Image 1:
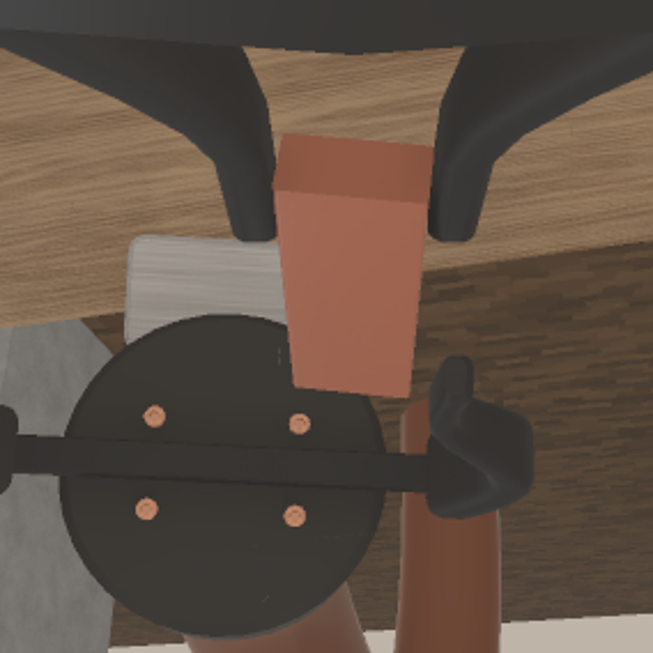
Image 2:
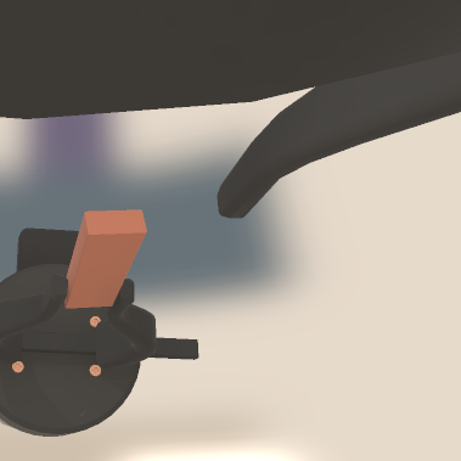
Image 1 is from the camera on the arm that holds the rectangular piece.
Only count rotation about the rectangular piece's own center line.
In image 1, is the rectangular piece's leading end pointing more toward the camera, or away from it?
Away
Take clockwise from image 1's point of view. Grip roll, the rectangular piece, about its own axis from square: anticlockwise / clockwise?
Clockwise
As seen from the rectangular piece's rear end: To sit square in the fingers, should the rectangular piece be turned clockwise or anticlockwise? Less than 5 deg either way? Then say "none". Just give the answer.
Anticlockwise
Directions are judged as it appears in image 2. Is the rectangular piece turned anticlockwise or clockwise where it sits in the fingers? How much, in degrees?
Anticlockwise, 6.6 deg
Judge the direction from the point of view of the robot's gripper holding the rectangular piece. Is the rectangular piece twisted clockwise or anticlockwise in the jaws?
Clockwise
